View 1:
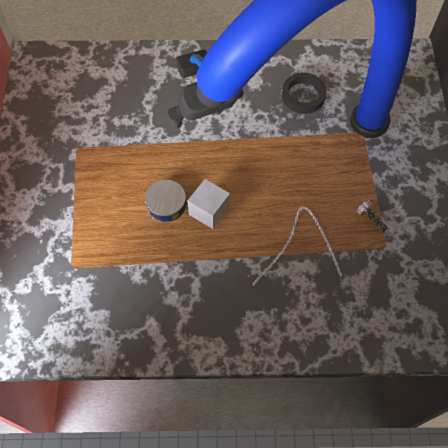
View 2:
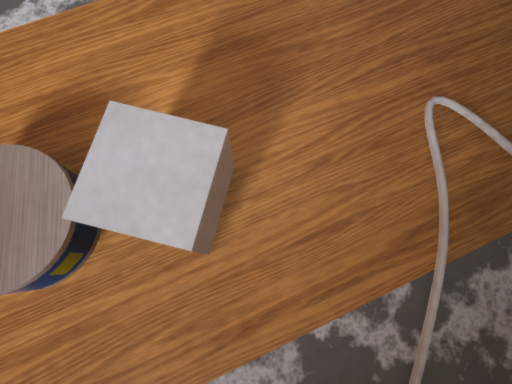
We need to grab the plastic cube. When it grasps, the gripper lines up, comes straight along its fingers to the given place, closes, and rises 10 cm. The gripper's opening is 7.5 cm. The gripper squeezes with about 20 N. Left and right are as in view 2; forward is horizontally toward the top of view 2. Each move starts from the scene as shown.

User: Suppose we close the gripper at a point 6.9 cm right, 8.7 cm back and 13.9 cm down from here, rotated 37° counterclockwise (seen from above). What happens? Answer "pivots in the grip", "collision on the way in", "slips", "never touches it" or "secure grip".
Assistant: never touches it

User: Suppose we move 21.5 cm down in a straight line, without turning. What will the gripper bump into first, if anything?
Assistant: The table

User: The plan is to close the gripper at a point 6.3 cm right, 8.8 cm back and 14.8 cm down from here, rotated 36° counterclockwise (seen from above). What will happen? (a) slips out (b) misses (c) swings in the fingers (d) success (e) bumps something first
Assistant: d

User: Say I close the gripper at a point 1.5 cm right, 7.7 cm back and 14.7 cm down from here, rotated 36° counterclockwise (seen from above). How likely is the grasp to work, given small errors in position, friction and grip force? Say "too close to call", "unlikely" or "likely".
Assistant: too close to call

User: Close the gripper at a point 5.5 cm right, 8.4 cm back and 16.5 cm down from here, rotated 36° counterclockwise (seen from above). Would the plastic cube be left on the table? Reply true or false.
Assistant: false

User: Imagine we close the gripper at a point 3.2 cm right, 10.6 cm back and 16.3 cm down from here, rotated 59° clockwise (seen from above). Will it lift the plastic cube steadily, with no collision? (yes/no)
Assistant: no
